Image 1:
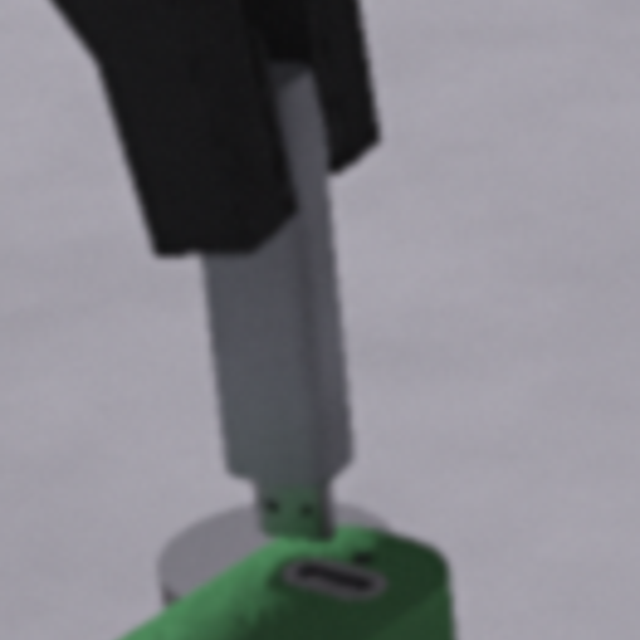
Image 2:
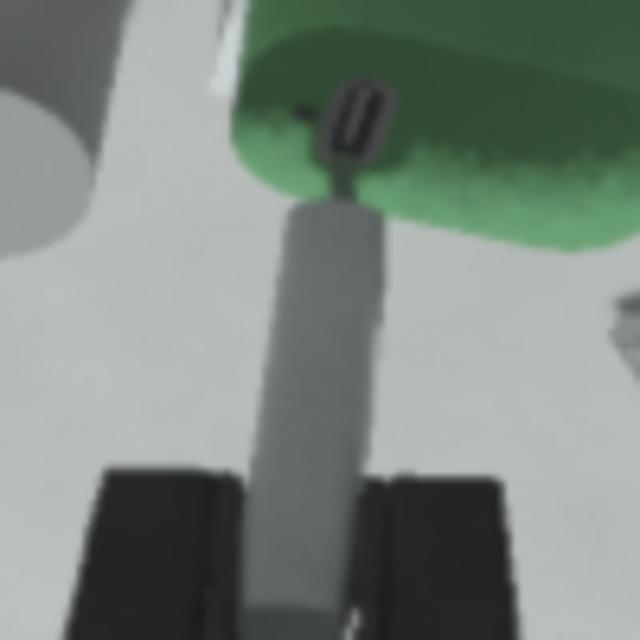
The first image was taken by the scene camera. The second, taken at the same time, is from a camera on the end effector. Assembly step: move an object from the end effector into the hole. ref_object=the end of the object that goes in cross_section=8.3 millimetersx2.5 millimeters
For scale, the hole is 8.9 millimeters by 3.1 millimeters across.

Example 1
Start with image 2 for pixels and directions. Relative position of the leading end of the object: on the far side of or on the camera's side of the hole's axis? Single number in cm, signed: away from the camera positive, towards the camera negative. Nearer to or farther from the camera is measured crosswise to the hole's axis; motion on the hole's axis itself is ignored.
0.4
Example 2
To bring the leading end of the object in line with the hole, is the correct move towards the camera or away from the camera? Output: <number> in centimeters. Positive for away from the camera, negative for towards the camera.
-0.4
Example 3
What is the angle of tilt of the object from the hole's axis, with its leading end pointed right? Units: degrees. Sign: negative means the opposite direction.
2
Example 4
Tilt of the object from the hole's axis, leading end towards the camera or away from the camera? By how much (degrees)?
0 degrees
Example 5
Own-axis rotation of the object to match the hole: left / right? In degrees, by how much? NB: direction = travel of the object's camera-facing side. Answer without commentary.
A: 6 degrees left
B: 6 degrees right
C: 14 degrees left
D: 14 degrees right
D
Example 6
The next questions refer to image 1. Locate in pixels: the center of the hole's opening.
(334, 578)
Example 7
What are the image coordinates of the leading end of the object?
(297, 535)
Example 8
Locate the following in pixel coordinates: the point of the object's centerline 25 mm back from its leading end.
(271, 287)
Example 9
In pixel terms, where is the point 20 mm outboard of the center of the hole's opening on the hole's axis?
(311, 386)
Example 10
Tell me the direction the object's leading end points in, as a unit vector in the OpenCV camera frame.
[0.05, 0.86, 0.51]
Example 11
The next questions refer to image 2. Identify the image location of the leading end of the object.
(344, 185)
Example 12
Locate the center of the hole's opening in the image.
(355, 123)
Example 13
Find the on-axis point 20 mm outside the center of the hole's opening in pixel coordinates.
(344, 299)
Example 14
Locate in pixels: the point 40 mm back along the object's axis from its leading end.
(297, 583)
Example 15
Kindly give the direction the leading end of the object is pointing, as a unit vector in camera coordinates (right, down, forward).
[0.09, -0.85, 0.51]
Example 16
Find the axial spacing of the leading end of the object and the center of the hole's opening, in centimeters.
0.4 cm
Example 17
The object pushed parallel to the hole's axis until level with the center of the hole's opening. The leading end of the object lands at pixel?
(346, 154)
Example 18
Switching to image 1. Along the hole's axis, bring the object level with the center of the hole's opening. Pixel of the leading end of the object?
(302, 570)
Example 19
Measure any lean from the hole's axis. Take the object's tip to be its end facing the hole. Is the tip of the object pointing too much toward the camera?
Yes
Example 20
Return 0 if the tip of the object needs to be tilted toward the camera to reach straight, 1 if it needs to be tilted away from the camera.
1
